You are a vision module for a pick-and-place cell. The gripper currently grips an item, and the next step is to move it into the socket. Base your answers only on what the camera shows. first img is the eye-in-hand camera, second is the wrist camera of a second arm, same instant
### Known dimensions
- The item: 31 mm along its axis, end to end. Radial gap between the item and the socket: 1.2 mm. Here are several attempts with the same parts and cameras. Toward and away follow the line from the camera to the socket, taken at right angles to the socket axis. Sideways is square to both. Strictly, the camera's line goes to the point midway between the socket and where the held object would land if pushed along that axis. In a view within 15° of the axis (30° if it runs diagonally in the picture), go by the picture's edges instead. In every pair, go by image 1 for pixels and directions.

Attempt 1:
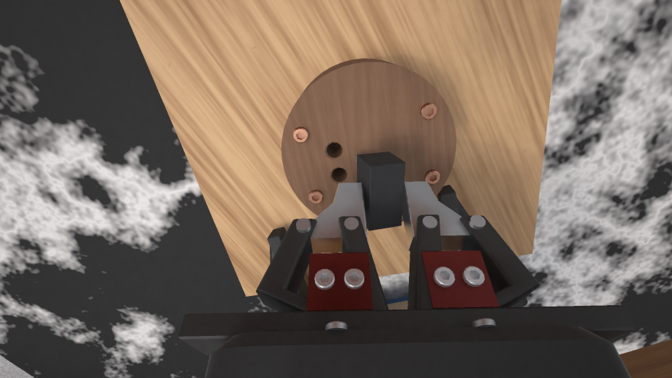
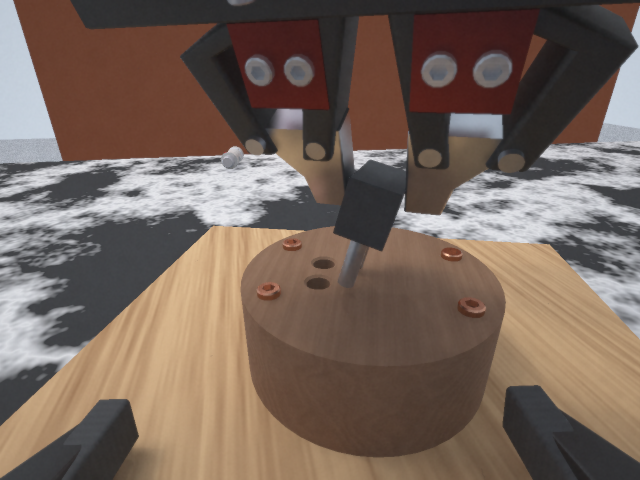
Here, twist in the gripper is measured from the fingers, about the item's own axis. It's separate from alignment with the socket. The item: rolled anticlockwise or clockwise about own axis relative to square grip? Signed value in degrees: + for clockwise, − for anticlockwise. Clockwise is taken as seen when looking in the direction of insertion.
0
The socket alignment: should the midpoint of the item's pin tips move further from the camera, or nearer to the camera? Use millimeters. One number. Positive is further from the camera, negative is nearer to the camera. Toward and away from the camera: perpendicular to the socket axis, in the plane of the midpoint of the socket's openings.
-4
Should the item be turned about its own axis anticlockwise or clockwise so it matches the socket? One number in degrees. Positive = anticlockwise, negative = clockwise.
10
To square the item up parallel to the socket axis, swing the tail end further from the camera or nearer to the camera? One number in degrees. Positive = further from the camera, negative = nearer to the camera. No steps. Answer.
1

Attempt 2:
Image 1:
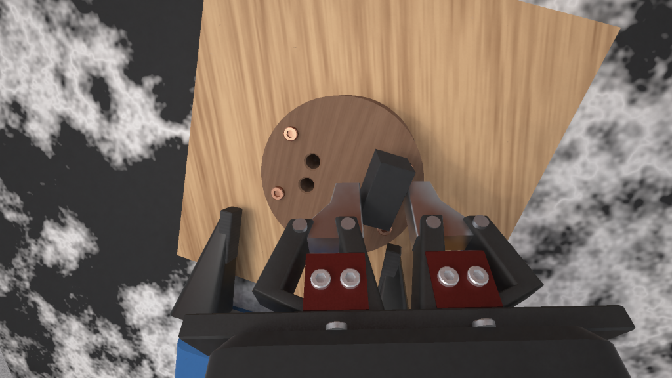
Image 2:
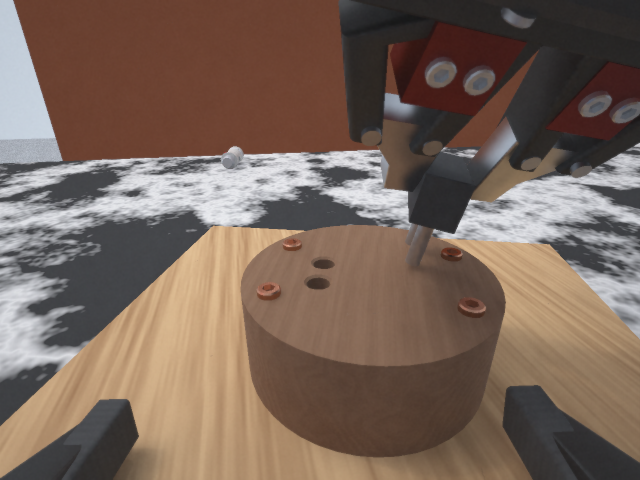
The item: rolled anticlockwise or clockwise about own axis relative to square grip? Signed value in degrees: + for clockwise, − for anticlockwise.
18
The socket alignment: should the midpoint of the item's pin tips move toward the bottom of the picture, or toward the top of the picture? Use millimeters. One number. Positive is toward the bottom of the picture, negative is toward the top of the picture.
5
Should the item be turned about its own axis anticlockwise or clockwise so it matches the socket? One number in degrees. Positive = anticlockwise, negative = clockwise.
2
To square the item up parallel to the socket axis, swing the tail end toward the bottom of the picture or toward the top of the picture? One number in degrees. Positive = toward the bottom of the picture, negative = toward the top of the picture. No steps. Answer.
-8

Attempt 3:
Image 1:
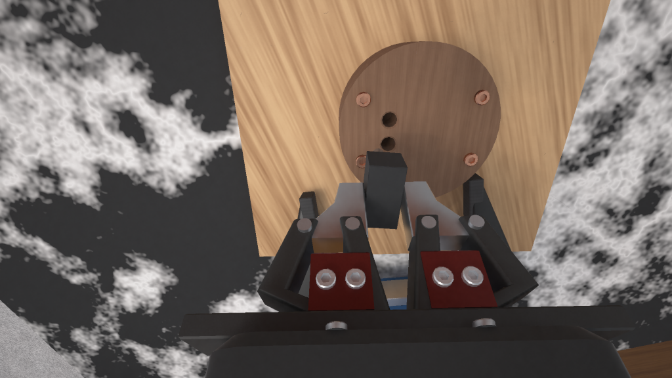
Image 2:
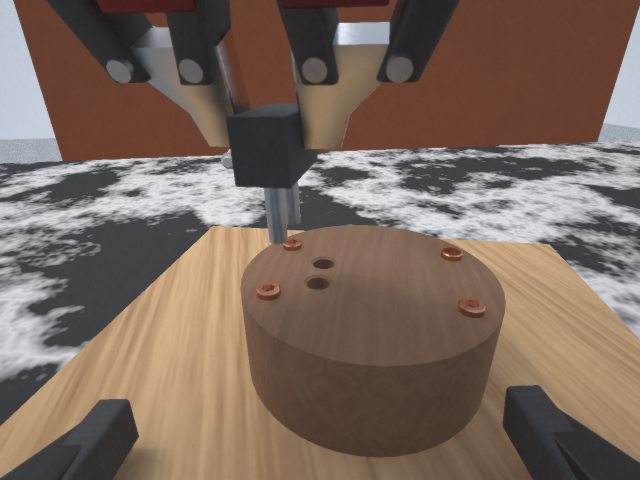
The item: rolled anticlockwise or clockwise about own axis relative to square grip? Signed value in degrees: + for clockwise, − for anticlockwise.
4
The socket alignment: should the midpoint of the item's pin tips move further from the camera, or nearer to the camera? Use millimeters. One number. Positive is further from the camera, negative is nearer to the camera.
-6
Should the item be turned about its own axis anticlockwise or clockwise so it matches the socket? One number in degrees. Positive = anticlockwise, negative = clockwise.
4
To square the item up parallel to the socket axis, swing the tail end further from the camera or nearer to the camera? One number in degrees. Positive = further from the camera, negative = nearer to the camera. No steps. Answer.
0

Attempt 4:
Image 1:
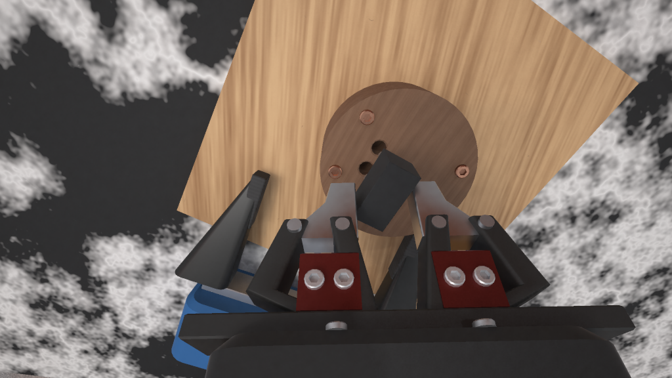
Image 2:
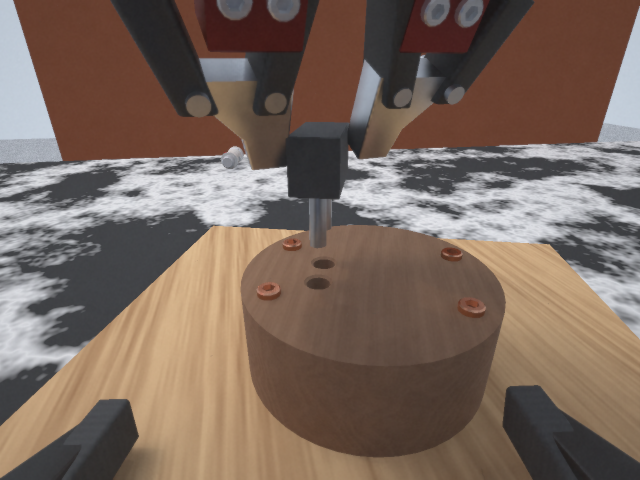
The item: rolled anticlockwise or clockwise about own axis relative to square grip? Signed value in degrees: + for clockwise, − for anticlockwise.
30
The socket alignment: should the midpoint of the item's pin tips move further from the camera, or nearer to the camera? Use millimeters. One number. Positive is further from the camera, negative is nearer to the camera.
0
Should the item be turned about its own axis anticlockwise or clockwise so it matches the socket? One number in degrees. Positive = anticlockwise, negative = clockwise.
0
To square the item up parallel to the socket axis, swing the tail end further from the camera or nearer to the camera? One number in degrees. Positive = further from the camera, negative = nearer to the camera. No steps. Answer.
0

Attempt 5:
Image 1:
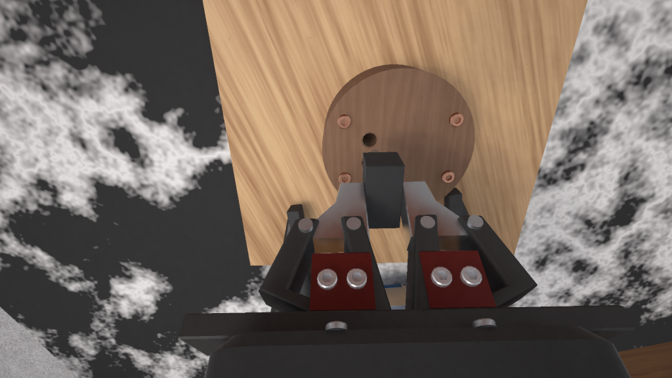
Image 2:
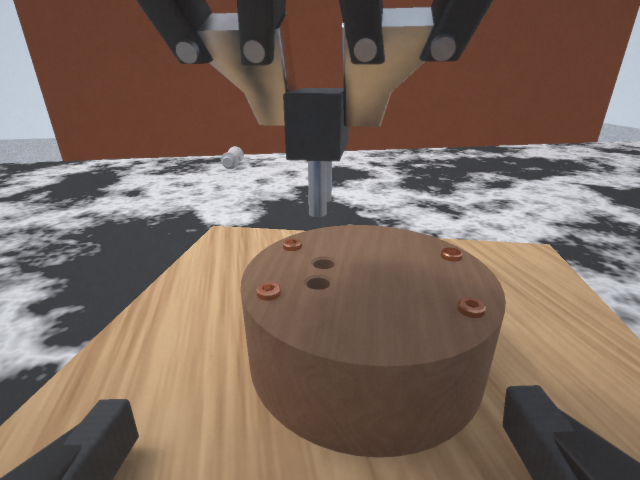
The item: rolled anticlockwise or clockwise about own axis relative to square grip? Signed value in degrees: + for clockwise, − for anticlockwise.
0
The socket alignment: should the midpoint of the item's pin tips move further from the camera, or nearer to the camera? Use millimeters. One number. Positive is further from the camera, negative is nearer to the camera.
0
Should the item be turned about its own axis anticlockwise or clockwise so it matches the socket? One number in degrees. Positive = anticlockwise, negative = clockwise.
0
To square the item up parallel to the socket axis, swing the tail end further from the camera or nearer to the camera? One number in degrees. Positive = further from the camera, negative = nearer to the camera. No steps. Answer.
0

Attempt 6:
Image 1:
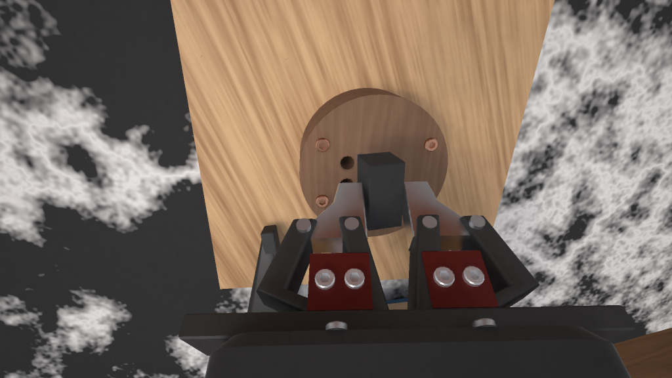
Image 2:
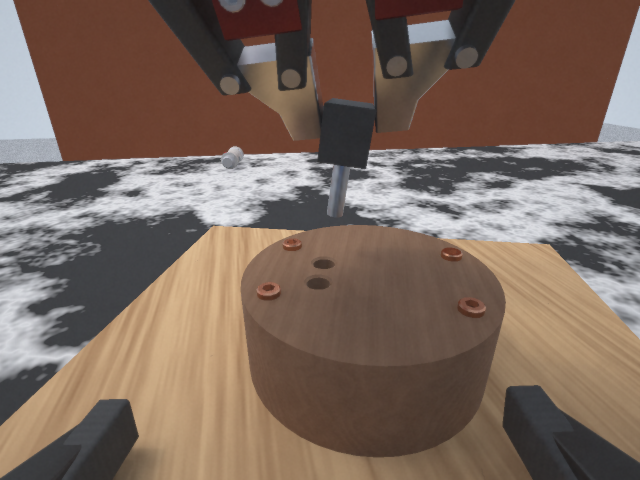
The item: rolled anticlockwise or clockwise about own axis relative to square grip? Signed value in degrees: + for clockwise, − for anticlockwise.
0
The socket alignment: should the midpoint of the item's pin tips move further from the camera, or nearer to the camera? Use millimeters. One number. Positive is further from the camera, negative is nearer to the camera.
7
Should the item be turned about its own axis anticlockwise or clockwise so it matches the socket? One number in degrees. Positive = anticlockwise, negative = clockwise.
-3
